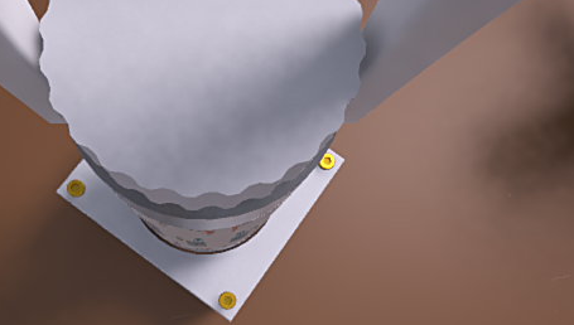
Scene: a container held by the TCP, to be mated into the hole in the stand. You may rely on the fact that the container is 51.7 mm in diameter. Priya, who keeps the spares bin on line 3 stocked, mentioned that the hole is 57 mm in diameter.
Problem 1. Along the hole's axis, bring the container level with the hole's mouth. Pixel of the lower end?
(204, 185)

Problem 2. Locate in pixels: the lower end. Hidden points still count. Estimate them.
(205, 182)

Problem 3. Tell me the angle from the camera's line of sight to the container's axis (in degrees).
12.5°

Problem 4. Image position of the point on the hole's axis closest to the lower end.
(205, 177)

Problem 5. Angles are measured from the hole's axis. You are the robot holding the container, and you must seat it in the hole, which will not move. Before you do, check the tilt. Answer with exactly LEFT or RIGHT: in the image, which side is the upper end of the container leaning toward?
LEFT

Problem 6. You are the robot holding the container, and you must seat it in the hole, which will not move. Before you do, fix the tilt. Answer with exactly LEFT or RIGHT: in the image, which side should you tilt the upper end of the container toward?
RIGHT

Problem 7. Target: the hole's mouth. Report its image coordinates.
(204, 179)

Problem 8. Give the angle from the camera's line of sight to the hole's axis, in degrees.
13.9°

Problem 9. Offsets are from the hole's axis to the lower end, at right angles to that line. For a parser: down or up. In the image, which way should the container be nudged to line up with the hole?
up

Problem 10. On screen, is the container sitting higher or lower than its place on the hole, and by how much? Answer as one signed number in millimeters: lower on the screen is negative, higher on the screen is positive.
-2.1 mm

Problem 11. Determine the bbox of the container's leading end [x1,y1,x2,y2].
[141, 121, 269, 246]

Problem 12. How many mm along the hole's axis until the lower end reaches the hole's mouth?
Unclear from nearly end-on: probably 0 to 14 mm. A side view would help.

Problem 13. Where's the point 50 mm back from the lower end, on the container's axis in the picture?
(204, 141)

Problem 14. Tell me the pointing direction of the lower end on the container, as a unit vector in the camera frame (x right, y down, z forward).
[0.00, 0.14, 0.99]

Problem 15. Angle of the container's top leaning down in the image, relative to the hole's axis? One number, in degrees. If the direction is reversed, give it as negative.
0.8

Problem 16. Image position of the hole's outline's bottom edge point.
(204, 254)

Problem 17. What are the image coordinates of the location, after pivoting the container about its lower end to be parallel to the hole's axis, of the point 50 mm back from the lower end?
(213, 138)
